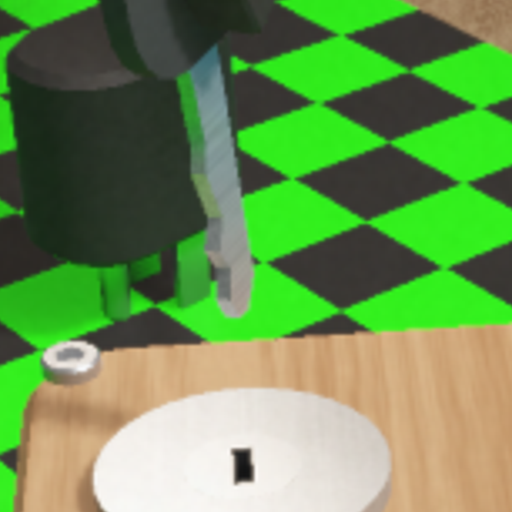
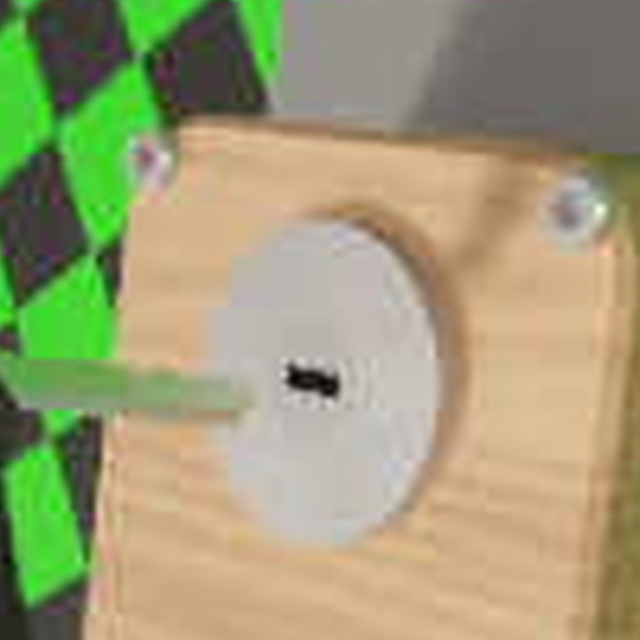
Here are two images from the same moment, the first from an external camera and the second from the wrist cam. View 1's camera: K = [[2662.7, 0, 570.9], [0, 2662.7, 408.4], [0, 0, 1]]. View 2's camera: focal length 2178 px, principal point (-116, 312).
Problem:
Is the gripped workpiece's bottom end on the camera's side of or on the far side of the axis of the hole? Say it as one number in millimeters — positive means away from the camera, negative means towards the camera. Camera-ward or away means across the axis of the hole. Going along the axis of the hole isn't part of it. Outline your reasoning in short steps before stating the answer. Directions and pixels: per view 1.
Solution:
View 1: tip at (236, 312), hole at (242, 466)
View 2: tip at (247, 399), hole at (312, 381)
Let g be the gap along the axis, d the offset away from view 1's camera, and s the offset to the right in view 1
s ≈ 0.7 mm
In view 1 it looks 16.4 mm out along the axis: 0.84 g + 0.55 d = 16.4
In view 2 it looks 5.9 mm out along the axis: 0.7 g - 0.7 d + 0.09 s = 5.9
Solving: g = 15.1 mm, d = 6.8 mm
Answer: +6.8
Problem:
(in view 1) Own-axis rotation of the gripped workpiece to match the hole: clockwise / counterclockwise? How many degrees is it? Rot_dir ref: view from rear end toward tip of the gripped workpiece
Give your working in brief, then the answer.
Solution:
Across its tip, its midline runs from (229, 311) to (244, 313)
Matched to the hole, that would run from (228, 313) to (245, 311)
So it's rolled about 27° clockwise
Answer: counterclockwise, 27°
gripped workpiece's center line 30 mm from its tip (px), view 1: (193, 59)
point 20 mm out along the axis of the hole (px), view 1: (229, 305)
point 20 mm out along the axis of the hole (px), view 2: (158, 381)
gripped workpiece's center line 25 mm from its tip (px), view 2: (33, 378)
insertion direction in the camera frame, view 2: [0.83, 0.02, 0.56]
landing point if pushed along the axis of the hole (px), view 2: (363, 398)
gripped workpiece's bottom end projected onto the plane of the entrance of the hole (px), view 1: (246, 431)
